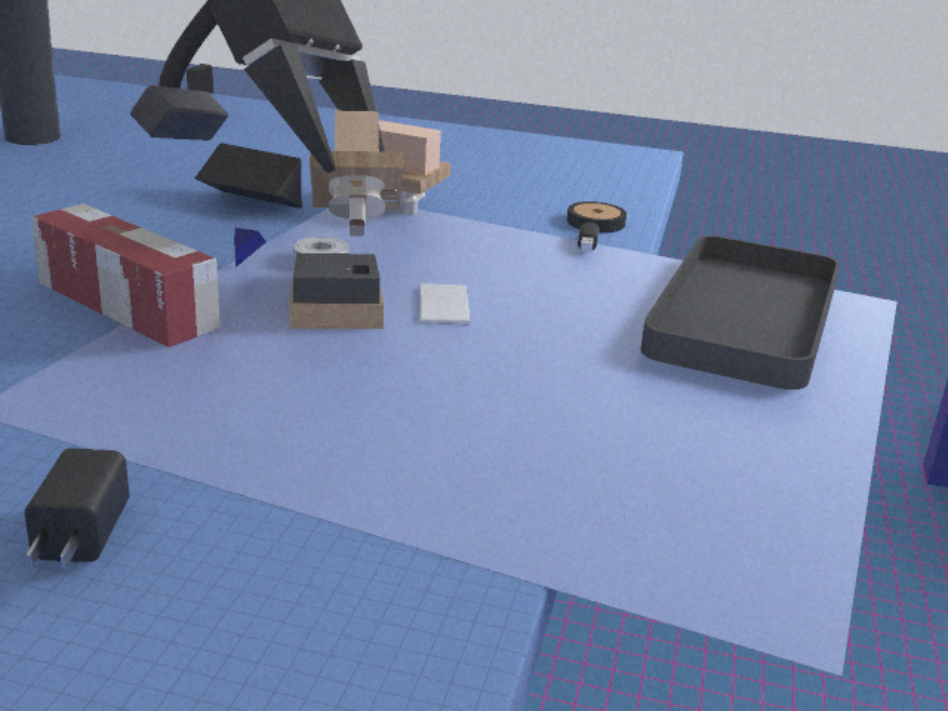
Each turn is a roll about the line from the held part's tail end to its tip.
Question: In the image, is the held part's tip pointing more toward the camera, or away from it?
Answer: Toward
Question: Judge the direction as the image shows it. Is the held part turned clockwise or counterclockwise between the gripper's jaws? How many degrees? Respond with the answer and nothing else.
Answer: 30 degrees clockwise
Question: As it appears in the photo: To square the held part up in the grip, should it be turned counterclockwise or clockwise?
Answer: Counterclockwise
